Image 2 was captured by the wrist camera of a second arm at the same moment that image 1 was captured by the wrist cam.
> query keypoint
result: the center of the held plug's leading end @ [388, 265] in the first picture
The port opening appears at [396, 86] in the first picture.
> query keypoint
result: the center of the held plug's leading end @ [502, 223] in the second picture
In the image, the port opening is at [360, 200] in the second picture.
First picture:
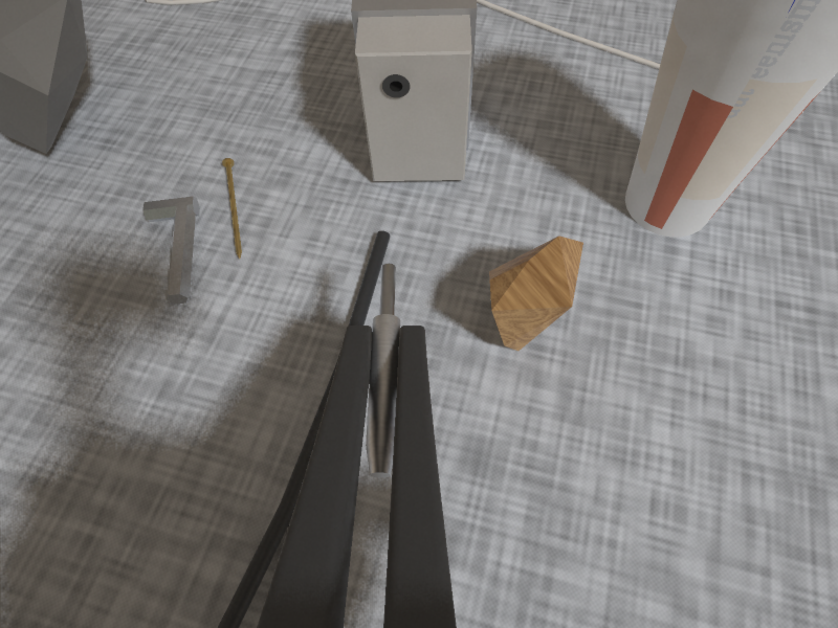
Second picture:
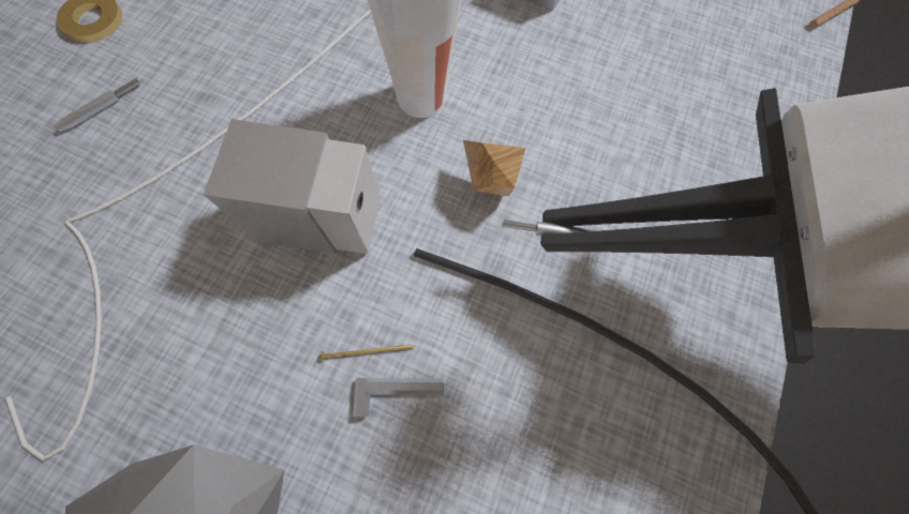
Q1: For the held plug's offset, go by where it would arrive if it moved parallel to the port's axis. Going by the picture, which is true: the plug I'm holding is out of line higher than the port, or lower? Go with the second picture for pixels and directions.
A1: lower

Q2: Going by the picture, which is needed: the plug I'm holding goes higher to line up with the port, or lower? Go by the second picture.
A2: higher

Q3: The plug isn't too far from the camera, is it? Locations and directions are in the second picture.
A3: Yes, it is.

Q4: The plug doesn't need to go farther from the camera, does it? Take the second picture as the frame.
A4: No, it doesn't.
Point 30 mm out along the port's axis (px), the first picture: [393, 148]
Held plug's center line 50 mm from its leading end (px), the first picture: [381, 436]
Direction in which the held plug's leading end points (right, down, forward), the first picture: [0.01, -0.87, 0.50]
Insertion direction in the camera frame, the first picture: [0.01, -0.87, 0.50]
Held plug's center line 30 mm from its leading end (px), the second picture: [559, 231]
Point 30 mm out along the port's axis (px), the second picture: [417, 209]
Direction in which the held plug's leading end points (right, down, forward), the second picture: [-0.99, -0.15, 0.02]
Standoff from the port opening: 74.2 mm
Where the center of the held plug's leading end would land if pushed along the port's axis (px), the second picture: [361, 202]
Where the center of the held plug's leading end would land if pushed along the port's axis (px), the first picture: [396, 90]
